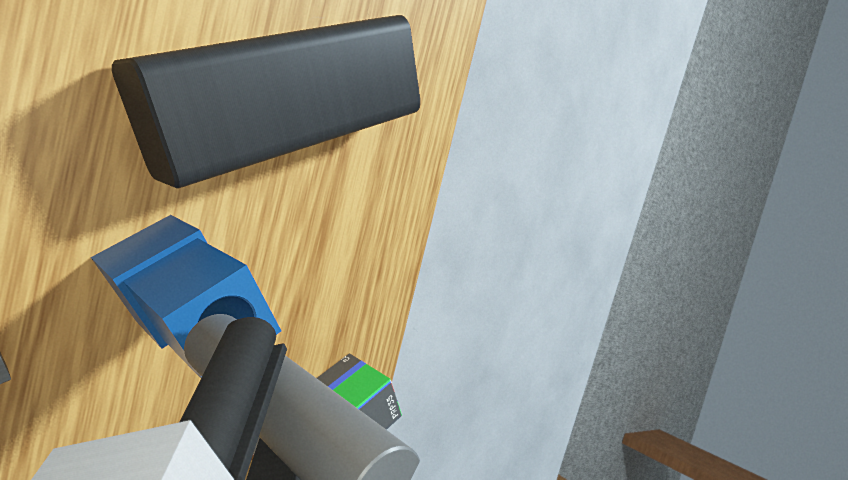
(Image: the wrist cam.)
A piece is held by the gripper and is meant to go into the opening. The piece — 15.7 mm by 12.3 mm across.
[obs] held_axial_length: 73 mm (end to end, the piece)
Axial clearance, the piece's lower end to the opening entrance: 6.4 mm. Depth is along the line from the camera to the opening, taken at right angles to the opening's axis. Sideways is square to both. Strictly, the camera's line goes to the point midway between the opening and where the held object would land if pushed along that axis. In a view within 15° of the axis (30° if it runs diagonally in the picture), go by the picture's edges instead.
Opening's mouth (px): (227, 325)
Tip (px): (214, 342)
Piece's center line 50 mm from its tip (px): (313, 429)
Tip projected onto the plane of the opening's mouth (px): (205, 333)
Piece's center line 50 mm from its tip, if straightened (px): (317, 431)
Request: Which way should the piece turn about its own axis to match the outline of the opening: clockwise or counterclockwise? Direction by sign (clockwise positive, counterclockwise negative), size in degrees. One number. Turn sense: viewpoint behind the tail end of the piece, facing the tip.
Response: 29
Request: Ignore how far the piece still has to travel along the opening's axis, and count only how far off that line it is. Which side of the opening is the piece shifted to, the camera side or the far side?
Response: The camera side, 3 mm.
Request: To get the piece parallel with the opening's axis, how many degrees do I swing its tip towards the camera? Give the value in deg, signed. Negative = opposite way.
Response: 1
